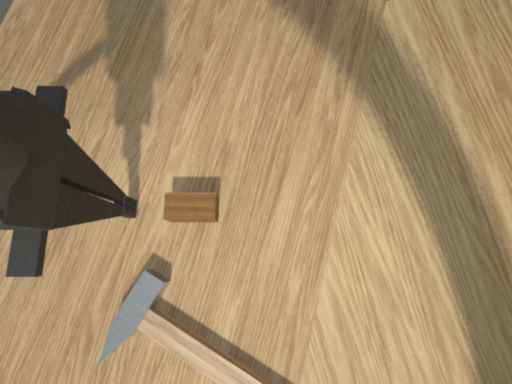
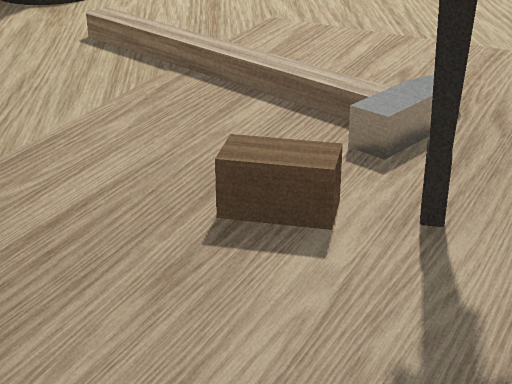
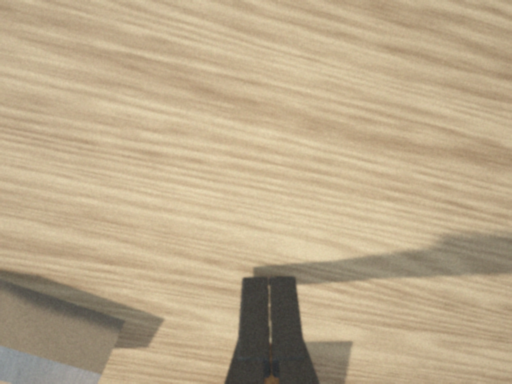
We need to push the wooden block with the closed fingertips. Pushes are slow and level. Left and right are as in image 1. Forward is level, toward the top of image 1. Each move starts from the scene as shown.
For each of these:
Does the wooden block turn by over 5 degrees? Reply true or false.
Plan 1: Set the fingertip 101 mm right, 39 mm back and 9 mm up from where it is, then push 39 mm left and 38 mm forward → true
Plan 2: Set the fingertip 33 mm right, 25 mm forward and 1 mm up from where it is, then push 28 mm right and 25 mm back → true
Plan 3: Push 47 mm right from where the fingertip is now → false
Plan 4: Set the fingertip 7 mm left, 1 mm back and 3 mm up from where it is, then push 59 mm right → false
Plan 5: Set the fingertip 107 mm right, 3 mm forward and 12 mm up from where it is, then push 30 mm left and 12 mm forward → true
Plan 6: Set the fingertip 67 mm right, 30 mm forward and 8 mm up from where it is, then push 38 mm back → true
